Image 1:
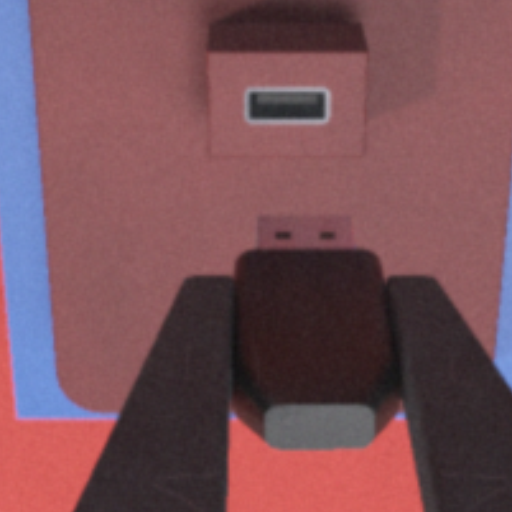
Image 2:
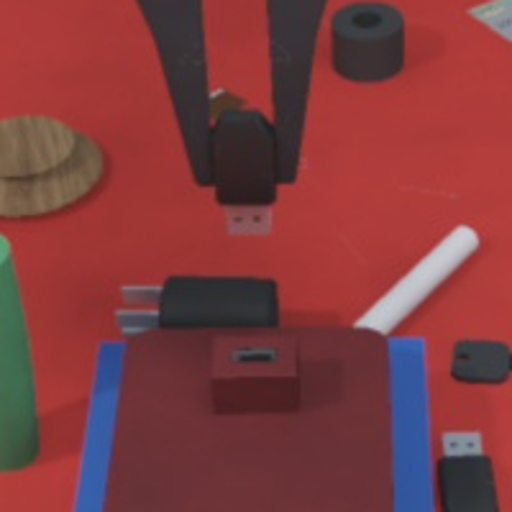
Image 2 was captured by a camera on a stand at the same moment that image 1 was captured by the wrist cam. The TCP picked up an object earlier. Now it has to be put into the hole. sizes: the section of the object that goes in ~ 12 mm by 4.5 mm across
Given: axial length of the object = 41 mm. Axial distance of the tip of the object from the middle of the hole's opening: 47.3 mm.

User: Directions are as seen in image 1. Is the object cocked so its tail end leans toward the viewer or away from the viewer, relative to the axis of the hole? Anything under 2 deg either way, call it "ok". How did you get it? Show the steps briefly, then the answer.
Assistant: If it were straight, the object would be seen about 25° from end-on
It's seen about 28° from end-on
Its tail end leans 28 - 25 = 3° away from the viewer, so its tip points toward the viewer
Answer: Away

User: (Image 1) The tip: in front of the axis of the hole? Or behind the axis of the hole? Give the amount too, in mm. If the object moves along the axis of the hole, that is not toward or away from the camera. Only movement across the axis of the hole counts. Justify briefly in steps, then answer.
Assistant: Image 1: tip at [303, 230], hole at [287, 105]
Image 2: tip at [248, 229], hole at [254, 355]
Let g be the gap along the axis, d the offset away from image 1's camera, and s the offset to the right in image 1
s ≈ 0.8 mm
In image 1 it looks 15.6 mm out along the axis: 0.34 g + 0.94 d - 0.01 s = 15.6
In image 2 it looks 35.6 mm out along the axis: 0.75 g - 0.67 d = 35.6
Solving: g = 47.1 mm, d = -0.4 mm
Answer: 0.4 mm in front
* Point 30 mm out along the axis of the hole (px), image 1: [292, 179]
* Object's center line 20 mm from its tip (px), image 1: [310, 314]
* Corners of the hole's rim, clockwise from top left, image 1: [248, 91], [326, 91], [325, 119], [248, 119]
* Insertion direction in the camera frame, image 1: [0.00, -0.42, 0.91]
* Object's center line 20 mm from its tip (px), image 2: [245, 174]
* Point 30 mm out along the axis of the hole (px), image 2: [249, 277]
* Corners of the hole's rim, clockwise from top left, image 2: [234, 350], [275, 349], [275, 360], [233, 361]
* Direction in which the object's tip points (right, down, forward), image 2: [0.07, 0.76, 0.65]
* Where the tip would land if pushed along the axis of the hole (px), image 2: [257, 354]
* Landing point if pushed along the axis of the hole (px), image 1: [292, 102]

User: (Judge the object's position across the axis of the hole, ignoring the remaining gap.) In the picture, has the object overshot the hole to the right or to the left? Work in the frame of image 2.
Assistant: It has overshot to the right.
